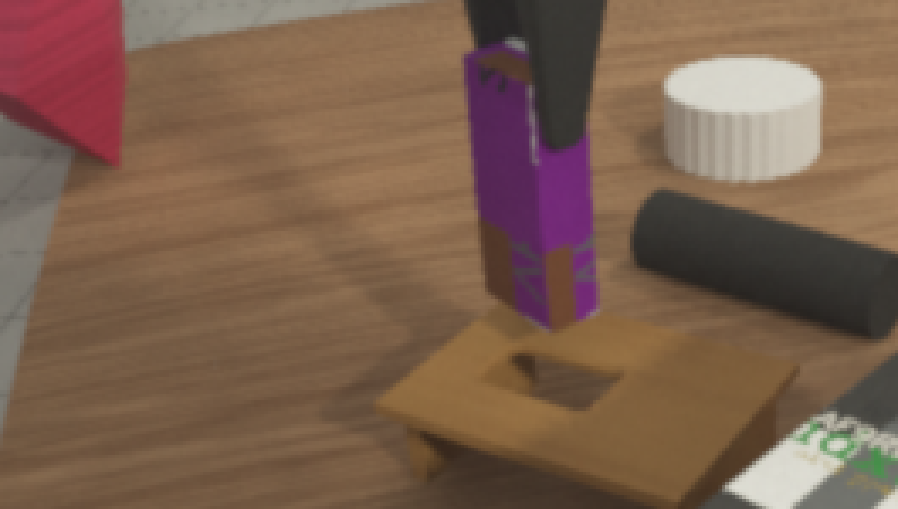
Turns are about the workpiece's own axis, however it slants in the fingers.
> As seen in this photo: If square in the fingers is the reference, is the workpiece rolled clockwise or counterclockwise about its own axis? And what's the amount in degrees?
Counterclockwise, 12.1°
